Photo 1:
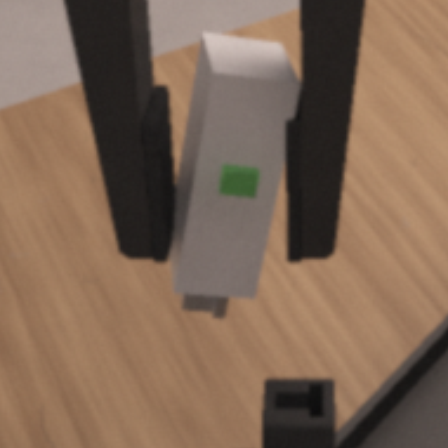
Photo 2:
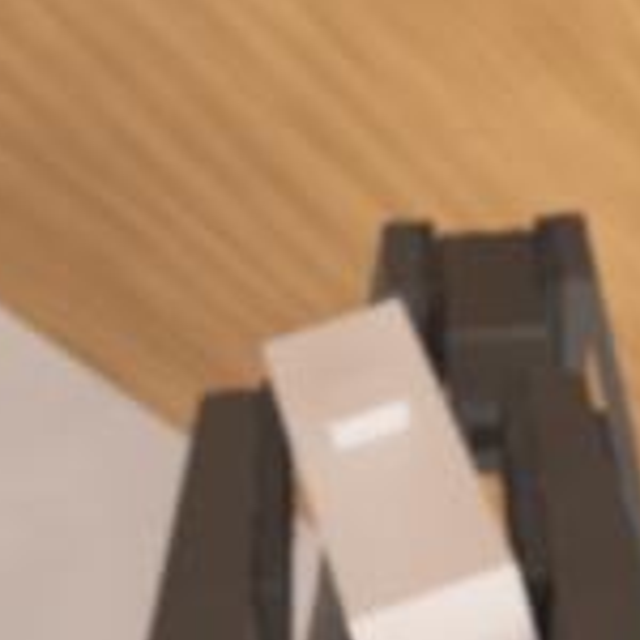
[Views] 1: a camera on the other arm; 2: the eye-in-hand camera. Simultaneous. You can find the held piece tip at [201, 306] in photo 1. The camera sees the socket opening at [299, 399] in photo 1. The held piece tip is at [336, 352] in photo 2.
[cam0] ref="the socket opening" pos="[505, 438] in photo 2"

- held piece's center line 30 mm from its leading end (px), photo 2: [434, 615]
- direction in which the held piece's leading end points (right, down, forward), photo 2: [-0.26, -0.47, 0.84]
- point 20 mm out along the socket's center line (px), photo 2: [527, 623]
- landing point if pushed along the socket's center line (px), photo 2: [335, 317]
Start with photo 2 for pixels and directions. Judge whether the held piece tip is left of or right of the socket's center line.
left
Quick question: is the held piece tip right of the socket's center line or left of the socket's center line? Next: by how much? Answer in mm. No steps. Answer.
left, 12.9 mm
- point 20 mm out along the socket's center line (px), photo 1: [297, 265]
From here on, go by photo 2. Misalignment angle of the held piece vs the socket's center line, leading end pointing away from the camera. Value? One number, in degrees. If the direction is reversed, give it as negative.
5
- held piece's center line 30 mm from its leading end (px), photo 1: [241, 100]
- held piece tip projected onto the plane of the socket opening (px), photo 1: [203, 331]
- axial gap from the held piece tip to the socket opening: 4.1 mm
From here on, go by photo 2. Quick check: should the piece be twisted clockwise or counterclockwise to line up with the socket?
clockwise
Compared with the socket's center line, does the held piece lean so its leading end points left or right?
left
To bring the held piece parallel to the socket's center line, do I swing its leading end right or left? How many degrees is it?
right, 12 degrees
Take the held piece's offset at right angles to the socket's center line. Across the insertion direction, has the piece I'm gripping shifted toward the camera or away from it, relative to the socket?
It has shifted toward the camera.
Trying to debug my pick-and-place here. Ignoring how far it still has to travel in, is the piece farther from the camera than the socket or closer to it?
Closer
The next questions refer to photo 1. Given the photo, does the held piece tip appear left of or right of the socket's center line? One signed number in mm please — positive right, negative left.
-12.1
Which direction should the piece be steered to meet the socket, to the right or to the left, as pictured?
It should be steered to the right.
